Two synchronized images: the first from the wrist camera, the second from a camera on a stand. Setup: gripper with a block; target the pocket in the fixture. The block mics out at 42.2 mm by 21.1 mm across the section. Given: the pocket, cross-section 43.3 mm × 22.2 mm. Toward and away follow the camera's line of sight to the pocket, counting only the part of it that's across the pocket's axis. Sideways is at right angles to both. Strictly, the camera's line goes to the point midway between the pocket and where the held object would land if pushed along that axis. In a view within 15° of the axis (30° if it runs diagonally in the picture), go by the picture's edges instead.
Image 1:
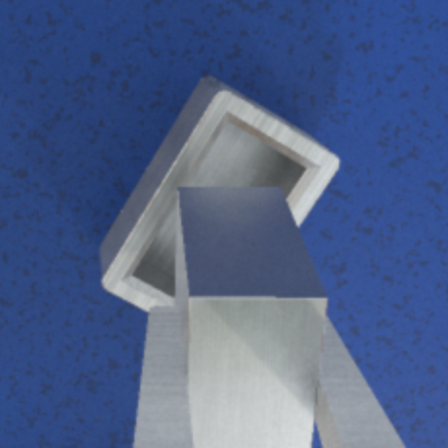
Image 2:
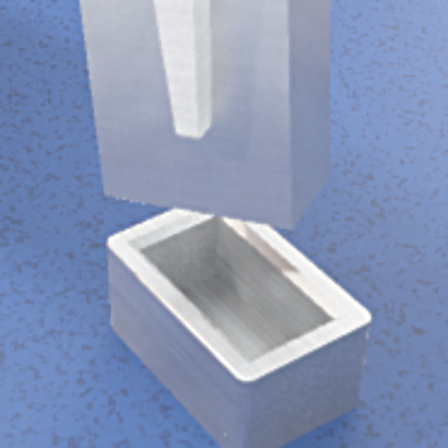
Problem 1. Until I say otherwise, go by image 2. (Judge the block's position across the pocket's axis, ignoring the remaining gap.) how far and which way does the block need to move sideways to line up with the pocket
4.4 mm right

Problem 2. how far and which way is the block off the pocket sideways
4.4 mm left

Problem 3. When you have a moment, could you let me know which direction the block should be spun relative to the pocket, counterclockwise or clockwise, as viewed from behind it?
Clockwise

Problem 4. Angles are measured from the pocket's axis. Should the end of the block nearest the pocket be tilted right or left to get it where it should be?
left

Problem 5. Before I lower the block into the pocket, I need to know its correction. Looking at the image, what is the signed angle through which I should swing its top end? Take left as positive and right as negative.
-4°

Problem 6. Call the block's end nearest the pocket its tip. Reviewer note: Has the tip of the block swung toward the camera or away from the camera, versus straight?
The tip has swung 6° toward the camera.

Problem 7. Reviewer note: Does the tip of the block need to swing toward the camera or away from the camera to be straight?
The tip needs to swing 6° away from the camera.

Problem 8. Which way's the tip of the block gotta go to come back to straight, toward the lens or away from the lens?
Away

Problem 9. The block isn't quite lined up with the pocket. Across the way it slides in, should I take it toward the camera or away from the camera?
toward

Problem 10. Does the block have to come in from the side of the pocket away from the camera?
Yes

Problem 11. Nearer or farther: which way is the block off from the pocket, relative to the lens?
Farther
